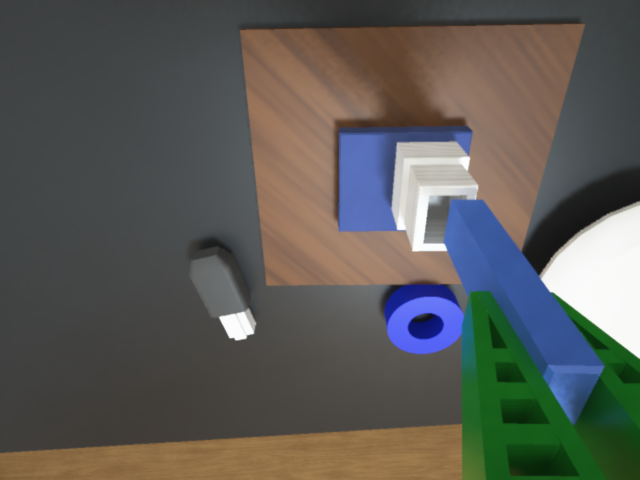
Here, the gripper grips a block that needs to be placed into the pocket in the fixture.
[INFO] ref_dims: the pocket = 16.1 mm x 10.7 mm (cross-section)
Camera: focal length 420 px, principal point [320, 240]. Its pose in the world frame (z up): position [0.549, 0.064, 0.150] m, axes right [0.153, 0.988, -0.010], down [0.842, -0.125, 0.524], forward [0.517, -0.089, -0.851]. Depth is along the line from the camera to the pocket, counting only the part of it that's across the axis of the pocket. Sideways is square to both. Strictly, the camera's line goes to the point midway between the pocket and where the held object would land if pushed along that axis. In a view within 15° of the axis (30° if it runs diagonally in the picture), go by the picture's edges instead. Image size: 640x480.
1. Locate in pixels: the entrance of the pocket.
[444, 220]
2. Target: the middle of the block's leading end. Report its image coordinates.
[461, 220]
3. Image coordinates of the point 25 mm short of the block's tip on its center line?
[490, 270]
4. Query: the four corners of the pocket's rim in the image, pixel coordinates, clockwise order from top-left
[429, 195], [467, 195], [458, 243], [422, 243]
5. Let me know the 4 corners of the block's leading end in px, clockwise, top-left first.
[453, 200], [478, 201], [470, 238], [446, 238]
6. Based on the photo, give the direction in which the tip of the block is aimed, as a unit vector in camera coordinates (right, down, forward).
[0.02, -0.52, 0.86]
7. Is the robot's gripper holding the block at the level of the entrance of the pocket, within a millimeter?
Yes
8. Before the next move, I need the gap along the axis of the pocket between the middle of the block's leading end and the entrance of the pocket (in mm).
0
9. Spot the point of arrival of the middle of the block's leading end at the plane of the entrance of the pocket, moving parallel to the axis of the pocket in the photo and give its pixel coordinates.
[461, 219]
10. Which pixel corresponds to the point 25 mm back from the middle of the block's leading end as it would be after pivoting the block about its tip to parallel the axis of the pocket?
[490, 270]
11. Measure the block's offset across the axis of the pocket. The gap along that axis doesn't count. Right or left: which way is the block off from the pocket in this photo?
It's off to the right.
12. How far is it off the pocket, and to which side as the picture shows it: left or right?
4 mm to the right
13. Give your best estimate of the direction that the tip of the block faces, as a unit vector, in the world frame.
[0.01, 0.00, -1.00]
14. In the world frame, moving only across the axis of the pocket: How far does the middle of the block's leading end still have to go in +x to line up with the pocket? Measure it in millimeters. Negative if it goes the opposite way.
-1
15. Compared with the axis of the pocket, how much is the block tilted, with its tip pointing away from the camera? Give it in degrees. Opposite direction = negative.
1
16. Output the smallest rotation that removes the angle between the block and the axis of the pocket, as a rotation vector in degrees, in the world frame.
[0, 1, 0]
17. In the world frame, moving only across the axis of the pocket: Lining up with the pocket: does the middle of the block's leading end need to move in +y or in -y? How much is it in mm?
5 mm -y
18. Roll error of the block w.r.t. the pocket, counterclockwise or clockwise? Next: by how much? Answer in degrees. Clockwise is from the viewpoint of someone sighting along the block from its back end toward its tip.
1 degree clockwise
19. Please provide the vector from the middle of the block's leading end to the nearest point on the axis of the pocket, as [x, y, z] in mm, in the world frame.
[-0.6, -4.9, 0.0]
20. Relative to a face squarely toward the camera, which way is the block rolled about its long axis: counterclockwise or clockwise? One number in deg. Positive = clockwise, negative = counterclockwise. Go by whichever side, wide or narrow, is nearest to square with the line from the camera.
35
